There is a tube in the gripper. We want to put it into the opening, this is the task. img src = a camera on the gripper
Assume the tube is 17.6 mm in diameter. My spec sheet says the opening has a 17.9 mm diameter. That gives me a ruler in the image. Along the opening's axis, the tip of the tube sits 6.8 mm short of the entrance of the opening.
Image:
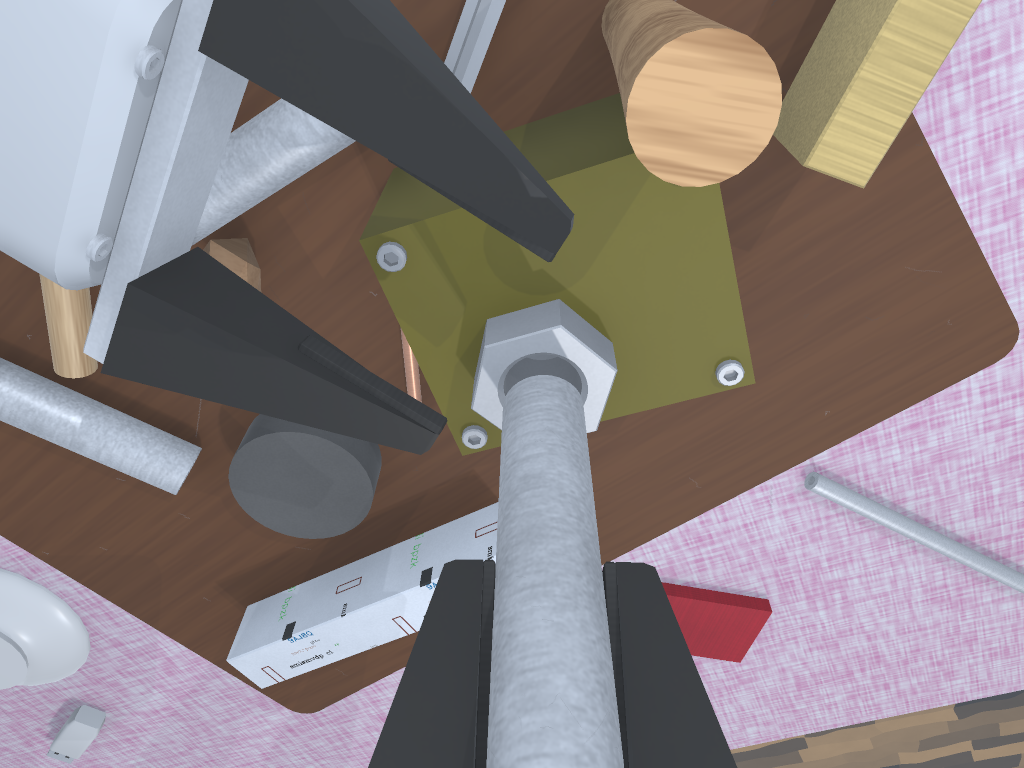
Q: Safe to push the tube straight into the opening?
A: Yes. It's lined up and straight, so slide it straight in.
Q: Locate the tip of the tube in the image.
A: (543, 408)
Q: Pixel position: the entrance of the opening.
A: (542, 390)
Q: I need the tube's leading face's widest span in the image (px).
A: 80 px
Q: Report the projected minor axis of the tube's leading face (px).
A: 65 px
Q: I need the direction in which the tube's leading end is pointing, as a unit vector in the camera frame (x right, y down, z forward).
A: [0.02, -0.55, 0.84]
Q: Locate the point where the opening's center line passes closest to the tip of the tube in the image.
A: (543, 408)
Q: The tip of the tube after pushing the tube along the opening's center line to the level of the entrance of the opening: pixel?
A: (542, 390)
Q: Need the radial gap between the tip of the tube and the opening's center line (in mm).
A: 0 mm
